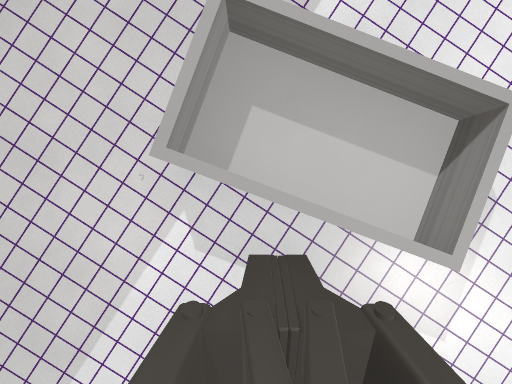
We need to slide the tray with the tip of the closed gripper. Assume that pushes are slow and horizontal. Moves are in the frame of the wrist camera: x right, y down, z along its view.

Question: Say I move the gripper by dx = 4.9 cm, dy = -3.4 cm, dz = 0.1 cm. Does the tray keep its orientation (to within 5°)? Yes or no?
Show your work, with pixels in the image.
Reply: The push goes from [276, 281] to [418, 182].
In the image, it goes mostly right.
The center of mass is at [325, 135].
The push's line passes below the center of mass.
Pushing right, below the center of mass, turns it counterclockwise.
Answer: No

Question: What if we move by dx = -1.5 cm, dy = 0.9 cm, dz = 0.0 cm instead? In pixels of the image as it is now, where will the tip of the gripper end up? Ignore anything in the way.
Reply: [233, 308]

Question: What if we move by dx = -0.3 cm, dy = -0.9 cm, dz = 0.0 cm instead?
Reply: [266, 255]
